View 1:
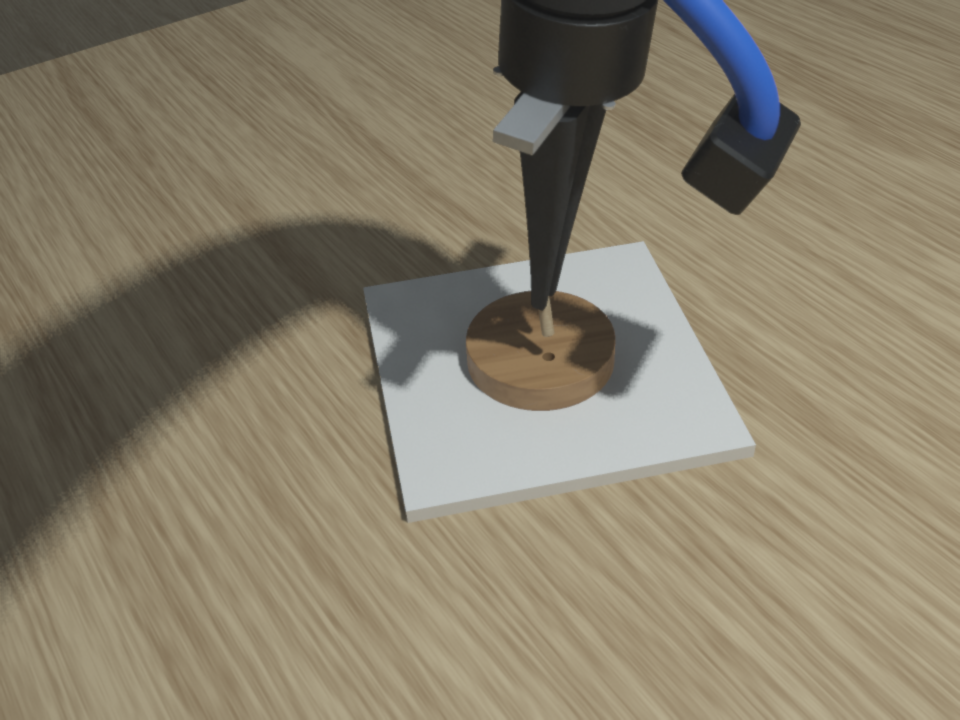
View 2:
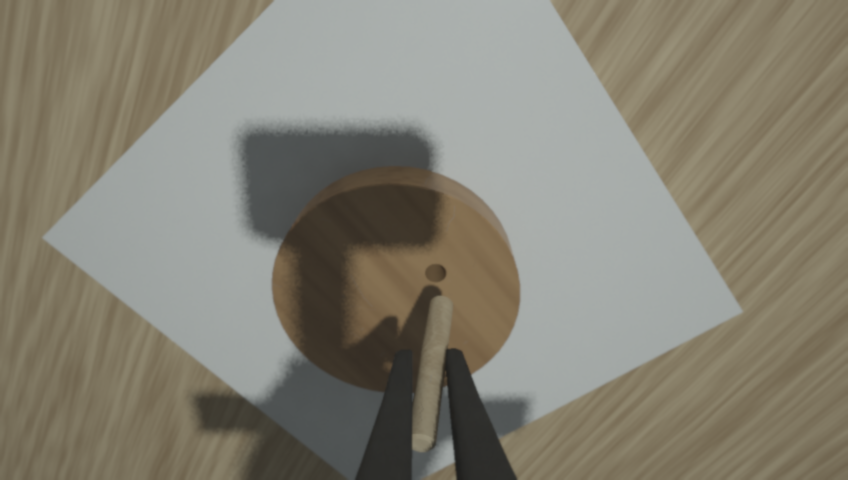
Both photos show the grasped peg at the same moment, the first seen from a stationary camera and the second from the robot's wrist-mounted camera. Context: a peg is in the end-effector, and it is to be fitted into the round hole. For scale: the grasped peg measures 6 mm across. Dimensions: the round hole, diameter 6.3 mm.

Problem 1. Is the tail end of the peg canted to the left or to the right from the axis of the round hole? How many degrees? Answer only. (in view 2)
6.3° left
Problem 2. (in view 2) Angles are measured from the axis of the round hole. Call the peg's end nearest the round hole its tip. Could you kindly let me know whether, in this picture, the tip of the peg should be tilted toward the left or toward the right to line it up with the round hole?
The tip should be tilted toward the left.
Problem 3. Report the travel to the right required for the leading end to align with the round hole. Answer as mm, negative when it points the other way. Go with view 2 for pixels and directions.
-1.7
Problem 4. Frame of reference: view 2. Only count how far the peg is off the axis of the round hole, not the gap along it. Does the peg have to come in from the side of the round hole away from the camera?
No
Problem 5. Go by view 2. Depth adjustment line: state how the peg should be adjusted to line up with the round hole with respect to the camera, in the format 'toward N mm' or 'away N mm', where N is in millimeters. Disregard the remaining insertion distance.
away 0.6 mm
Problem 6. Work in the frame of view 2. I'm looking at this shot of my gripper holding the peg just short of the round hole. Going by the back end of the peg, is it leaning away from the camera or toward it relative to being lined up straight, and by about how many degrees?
Away from the camera, 10.6°
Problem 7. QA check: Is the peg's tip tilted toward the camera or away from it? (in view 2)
The tip is tilted 10.6° toward the camera.
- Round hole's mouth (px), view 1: [548, 356]
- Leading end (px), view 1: [548, 334]
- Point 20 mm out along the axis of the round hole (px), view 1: [548, 325]
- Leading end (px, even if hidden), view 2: [441, 302]
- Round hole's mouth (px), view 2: [435, 273]
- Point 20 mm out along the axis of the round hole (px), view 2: [435, 313]
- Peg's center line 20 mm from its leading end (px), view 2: [432, 364]
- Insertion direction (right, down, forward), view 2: [0.02, -0.45, 0.89]
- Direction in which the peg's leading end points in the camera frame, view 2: [0.13, -0.61, 0.78]
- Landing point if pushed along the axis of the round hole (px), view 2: [441, 271]
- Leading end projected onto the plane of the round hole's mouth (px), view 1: [548, 359]
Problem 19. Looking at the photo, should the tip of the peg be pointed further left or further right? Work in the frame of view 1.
It should be pointed further left.
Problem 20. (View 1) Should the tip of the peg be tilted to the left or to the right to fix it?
The tip should be tilted to the left.
